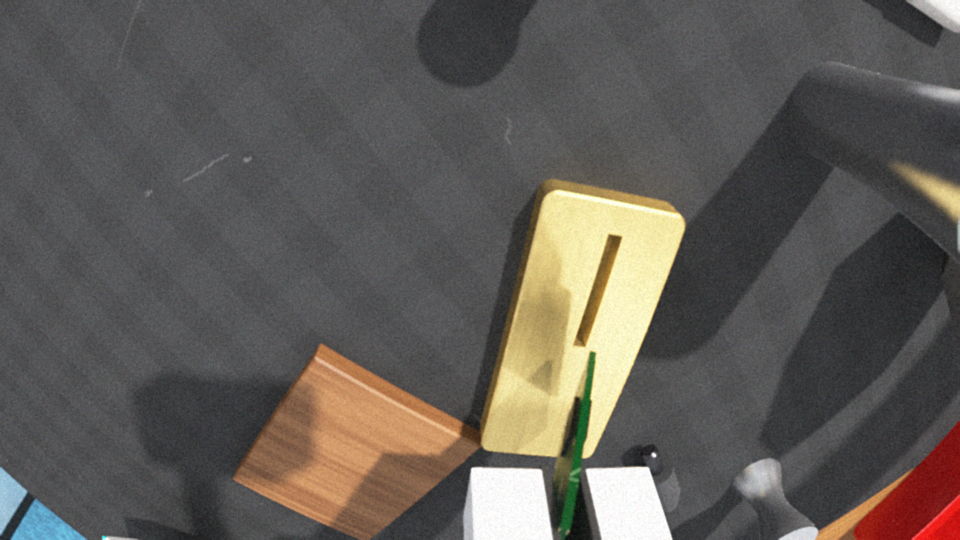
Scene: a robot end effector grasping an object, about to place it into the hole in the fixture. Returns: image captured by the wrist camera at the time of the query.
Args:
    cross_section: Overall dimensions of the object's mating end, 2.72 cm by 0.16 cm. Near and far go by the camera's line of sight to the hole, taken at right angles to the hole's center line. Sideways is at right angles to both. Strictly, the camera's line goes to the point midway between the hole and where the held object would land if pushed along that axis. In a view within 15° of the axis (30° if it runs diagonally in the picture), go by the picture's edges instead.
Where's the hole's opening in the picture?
(596, 294)
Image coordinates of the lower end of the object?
(579, 391)
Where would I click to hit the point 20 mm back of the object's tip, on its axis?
(566, 464)
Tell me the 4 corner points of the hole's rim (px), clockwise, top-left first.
(608, 233), (623, 236), (585, 347), (572, 346)
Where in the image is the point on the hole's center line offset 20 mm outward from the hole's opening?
(618, 348)
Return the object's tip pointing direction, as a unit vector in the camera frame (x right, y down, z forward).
[0.25, -0.57, 0.78]
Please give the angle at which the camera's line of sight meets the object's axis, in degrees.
48.7
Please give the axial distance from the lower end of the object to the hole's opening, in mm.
9
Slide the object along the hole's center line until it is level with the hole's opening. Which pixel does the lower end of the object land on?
(572, 368)
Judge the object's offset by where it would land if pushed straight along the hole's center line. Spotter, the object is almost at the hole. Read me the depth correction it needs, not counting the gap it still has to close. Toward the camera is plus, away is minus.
+18 mm
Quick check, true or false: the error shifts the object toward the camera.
False
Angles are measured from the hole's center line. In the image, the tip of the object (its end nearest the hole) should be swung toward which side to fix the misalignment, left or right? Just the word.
left
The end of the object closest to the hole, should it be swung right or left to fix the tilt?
It should be swung left.
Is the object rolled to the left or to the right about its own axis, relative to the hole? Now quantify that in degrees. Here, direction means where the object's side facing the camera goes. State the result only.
3.8° left
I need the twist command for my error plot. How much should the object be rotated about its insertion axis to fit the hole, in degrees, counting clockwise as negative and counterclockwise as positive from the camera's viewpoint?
-3.8°
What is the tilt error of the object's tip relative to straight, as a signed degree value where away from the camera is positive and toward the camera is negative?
-2.1°
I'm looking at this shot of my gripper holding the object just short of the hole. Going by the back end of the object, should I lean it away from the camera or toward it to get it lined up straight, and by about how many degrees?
Toward the camera, 2.1°
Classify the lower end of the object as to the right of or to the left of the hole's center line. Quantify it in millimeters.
11 mm left
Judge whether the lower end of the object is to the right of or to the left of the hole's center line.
left
